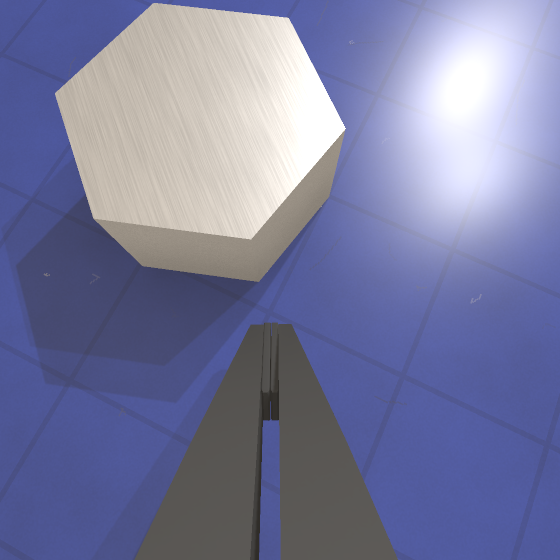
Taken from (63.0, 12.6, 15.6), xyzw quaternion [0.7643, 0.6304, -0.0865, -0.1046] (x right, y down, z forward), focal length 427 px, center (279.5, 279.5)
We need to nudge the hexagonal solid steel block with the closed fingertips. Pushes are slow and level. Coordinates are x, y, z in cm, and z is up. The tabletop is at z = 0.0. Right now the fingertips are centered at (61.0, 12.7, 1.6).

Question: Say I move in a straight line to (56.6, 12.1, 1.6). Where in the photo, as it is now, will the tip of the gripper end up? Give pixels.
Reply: (231, 218)

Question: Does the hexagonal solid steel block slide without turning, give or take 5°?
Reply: Yes.

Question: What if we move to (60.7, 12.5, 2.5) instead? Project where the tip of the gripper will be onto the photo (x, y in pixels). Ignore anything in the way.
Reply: (263, 323)

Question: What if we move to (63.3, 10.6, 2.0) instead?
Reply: (218, 421)

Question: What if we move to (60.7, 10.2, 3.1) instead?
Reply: (184, 335)
